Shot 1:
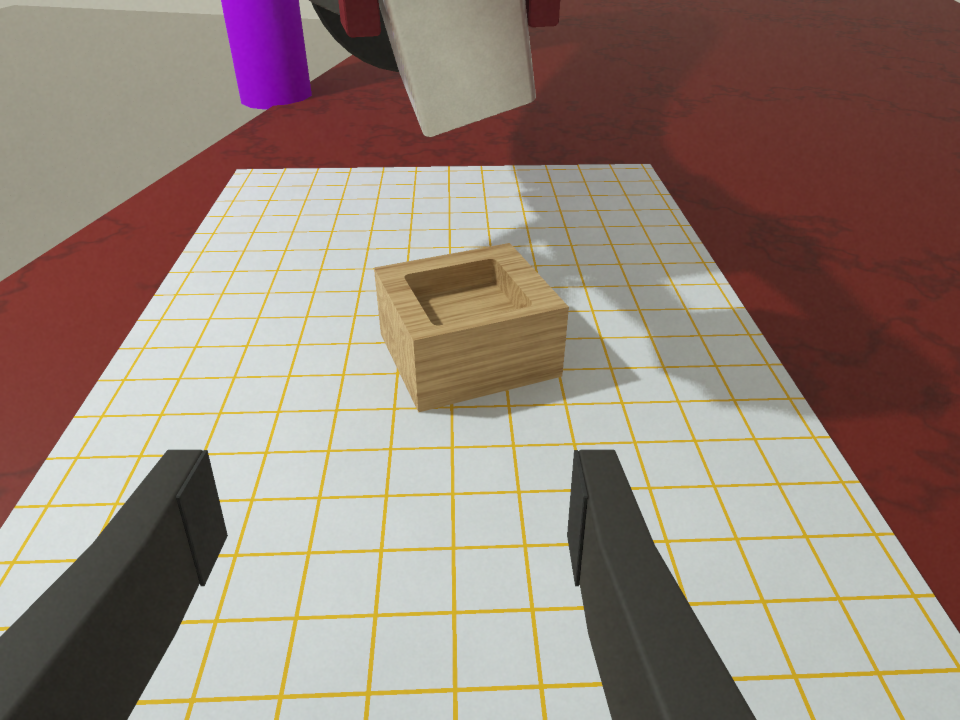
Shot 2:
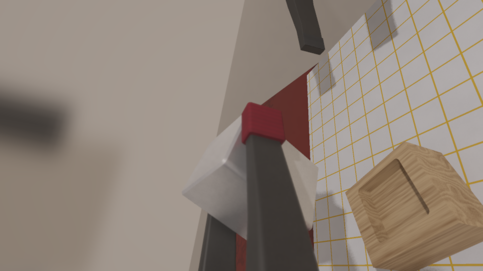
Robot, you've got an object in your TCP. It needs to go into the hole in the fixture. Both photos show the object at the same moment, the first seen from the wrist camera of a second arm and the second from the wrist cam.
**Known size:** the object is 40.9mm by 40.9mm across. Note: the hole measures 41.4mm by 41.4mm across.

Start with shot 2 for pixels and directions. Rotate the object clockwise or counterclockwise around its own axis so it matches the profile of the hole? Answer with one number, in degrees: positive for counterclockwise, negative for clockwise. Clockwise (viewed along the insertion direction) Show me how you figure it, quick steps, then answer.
Across its leading end, its midline runs from (282, 239) to (293, 181)
Matched to the hole, that would run from (285, 237) to (291, 183)
So it's rolled about 6° clockwise
Answer: 6
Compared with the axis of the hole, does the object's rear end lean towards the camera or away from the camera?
Towards
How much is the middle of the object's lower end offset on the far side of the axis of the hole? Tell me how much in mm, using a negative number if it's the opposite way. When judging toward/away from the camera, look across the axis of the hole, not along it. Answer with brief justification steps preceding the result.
Shot 2: leading end at (288, 207), hole at (388, 200)
Shot 1: leading end at (465, 86), hole at (466, 289)
Let g be the gap along the axis, d the offset away from shot 2's camera, and s the offset downward in shot 2
s ≈ 16.4 mm
In shot 2 it looks 46.5 mm out along the axis: 0.68 g + 0.73 d - 0.04 s = 46.5
In shot 1 it looks 72.3 mm out along the axis: 0.86 g - 0.16 d + 0.49 s = 72.3
Solving: g = 73.9 mm, d = -4.3 mm
Answer: -4.3
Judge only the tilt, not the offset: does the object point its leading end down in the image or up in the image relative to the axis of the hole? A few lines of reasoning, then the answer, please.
Leading end at (288, 207)
50 mm back along its center line: (219, 153)
If it were straight, that would be at (201, 191)
The difference has a component of 40.7 px up in the image
At about 1.99 px/mm, that's 40.7 / 1.99 = 20.5 mm
Its rear end leans asin(20.5 / 50) = 24° that way, so its leading end points down in the image
Answer: Down
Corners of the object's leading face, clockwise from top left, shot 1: (402, 73), (500, 40), (534, 101), (428, 137)
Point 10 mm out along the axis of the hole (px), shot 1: (466, 267)
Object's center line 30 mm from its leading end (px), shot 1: (448, 8)
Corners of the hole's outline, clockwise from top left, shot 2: (357, 190), (397, 156), (431, 212), (379, 243)
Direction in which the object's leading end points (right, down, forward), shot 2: [0.75, 0.62, 0.23]
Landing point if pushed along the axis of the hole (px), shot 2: (391, 226)
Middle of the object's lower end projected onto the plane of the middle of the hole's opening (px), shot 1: (467, 268)
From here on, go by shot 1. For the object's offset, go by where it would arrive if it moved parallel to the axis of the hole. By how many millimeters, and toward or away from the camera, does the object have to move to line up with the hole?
17.0 mm toward the camera.
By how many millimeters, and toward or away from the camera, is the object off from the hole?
17.0 mm away from the camera.
